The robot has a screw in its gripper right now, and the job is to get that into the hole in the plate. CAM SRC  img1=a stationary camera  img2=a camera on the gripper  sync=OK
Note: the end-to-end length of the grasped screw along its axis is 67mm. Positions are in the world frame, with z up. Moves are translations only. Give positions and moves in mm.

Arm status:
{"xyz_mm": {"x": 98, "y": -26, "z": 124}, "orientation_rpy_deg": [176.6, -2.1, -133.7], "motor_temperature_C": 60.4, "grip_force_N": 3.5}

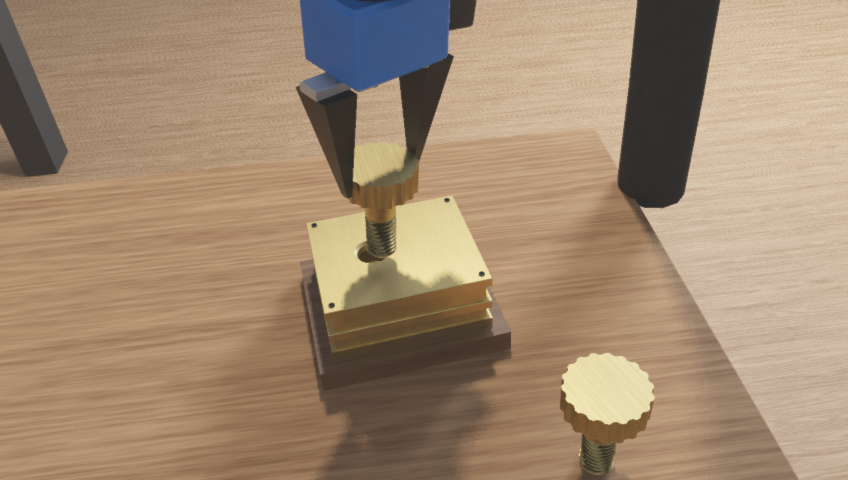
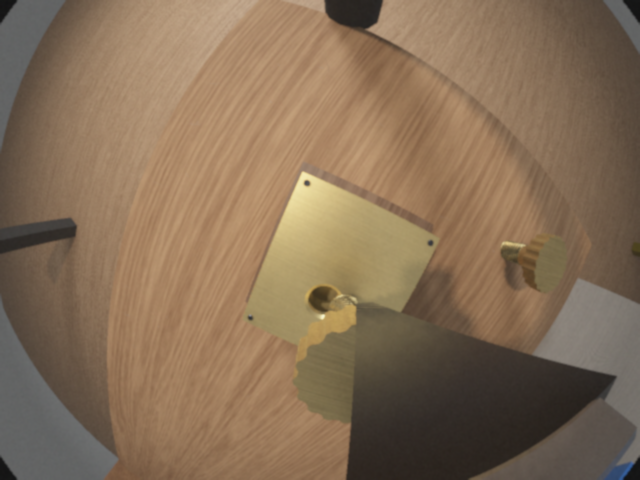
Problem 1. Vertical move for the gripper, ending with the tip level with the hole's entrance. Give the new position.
{"x": 98, "y": -26, "z": 114}
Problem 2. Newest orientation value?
[176.6, -2.1, -133.7]
